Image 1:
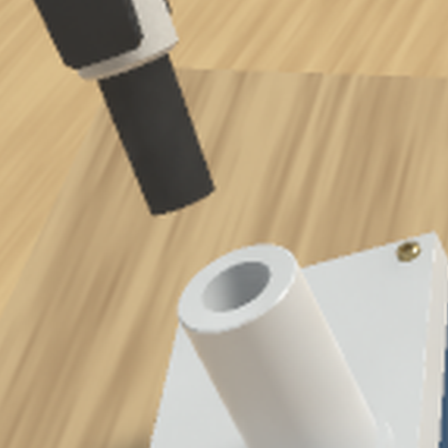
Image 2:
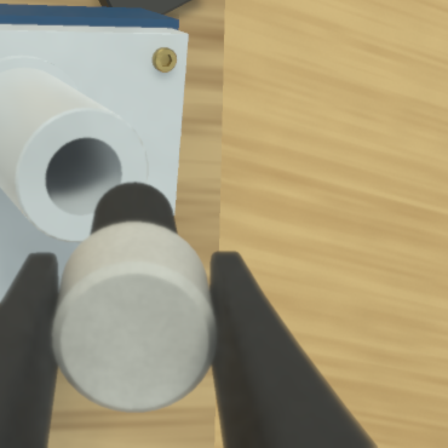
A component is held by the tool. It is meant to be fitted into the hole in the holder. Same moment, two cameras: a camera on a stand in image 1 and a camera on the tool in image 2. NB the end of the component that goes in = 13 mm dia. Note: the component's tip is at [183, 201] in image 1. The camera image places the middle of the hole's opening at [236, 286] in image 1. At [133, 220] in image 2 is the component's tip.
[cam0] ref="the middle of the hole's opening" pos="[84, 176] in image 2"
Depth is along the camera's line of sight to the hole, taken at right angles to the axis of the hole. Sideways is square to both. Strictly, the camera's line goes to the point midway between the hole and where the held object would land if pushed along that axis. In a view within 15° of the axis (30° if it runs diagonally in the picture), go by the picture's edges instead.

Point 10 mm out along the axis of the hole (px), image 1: [214, 243]
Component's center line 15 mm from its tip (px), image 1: [153, 121]
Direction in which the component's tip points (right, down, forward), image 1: [0.34, 0.94, 0.10]
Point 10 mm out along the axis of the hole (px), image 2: [103, 193]
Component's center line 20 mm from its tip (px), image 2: [134, 270]
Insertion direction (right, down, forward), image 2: [-0.35, -0.24, 0.90]
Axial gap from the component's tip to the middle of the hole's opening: 21 mm
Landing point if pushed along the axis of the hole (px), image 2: [89, 183]
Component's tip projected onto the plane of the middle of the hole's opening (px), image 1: [229, 291]

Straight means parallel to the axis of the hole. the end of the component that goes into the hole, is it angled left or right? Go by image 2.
right

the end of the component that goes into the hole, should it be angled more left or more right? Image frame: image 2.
left

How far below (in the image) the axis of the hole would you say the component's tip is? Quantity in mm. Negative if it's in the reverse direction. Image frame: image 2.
1

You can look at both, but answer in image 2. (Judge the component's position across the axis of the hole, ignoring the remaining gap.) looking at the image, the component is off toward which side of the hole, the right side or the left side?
the right side

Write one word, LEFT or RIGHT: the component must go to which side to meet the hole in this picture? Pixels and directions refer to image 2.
LEFT

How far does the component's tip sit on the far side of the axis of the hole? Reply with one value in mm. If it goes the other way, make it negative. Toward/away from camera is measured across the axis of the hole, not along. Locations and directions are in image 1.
-1

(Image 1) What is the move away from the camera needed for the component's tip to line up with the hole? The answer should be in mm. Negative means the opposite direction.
1
